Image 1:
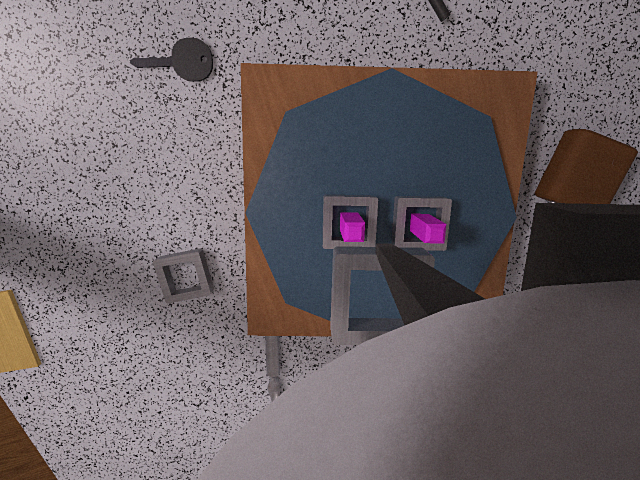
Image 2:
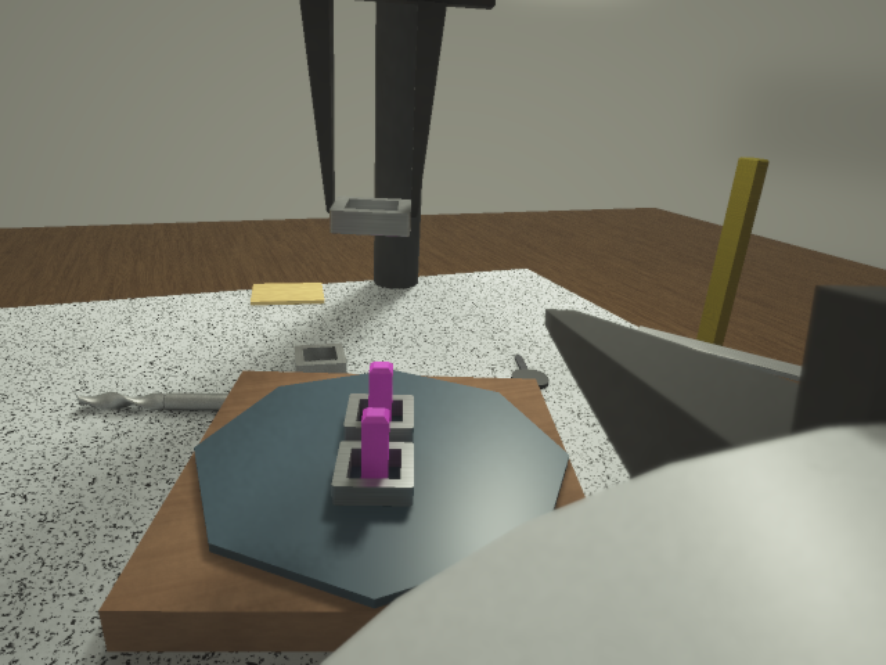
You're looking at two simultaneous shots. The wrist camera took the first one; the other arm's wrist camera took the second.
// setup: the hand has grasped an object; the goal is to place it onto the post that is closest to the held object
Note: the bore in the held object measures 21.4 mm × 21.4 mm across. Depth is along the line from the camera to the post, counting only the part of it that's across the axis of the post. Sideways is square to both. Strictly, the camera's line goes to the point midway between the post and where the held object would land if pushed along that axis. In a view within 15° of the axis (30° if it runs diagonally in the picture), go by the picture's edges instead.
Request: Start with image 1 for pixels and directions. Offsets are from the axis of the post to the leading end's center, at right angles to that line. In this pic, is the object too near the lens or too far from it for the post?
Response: Too far

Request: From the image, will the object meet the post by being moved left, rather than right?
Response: No

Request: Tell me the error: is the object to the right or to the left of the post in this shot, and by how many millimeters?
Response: To the left, 2.3 millimeters
